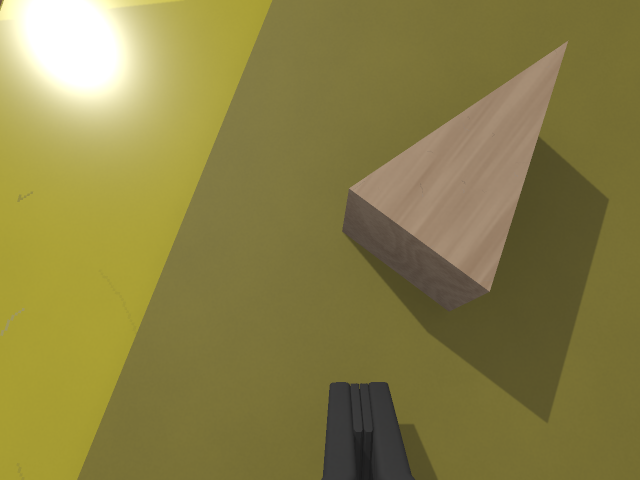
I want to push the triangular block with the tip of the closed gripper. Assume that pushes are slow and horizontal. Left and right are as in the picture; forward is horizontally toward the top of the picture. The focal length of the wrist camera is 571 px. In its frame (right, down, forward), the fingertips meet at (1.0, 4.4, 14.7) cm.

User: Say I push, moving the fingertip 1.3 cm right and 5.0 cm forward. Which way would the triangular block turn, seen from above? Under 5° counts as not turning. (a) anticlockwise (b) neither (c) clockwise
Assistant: c

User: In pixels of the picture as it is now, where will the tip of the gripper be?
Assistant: (400, 224)

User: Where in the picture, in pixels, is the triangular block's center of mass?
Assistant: (451, 195)

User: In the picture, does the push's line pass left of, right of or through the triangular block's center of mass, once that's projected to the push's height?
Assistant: Left of it
